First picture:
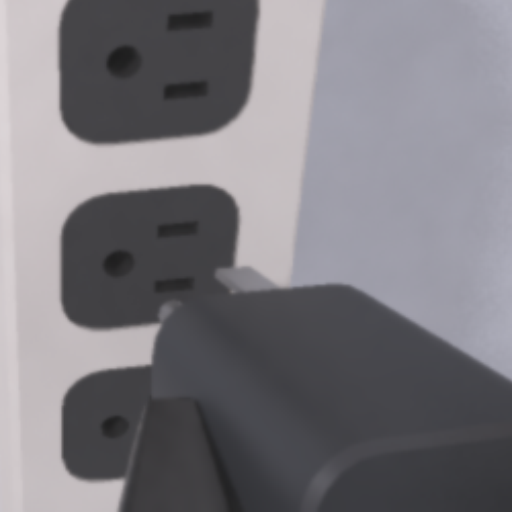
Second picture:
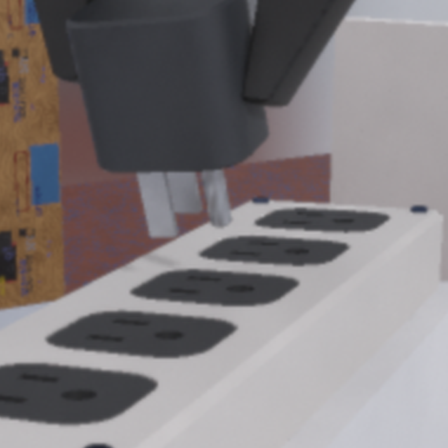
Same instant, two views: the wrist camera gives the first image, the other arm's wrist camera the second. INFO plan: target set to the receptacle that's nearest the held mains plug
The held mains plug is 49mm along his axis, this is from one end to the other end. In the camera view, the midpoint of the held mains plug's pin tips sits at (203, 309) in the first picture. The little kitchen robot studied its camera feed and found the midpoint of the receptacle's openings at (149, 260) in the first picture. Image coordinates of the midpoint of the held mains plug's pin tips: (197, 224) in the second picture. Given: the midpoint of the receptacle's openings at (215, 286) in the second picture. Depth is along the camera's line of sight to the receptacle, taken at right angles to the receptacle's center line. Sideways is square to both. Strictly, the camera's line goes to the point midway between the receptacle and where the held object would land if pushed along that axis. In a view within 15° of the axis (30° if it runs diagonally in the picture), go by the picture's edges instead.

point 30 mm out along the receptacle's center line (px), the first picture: (224, 391)
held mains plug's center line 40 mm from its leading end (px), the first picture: (392, 478)
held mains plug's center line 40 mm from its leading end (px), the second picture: (162, 46)
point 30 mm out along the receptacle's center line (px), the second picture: (215, 150)
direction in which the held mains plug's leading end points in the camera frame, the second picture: [0.21, 0.84, 0.50]
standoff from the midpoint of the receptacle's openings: 14 mm
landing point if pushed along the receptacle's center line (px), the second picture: (197, 285)
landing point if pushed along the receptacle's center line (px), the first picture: (170, 257)
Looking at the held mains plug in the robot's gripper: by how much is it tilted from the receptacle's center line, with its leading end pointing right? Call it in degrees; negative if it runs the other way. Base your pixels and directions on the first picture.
-11
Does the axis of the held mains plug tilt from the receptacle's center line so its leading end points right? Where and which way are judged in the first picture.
no
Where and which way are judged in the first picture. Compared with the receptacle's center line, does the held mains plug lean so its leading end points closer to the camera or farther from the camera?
farther
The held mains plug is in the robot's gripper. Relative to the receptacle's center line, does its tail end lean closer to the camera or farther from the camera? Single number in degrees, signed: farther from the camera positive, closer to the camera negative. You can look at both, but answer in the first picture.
-10
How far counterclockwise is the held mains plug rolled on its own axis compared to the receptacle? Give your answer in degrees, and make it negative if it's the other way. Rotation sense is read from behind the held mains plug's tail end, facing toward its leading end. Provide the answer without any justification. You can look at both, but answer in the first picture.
-4
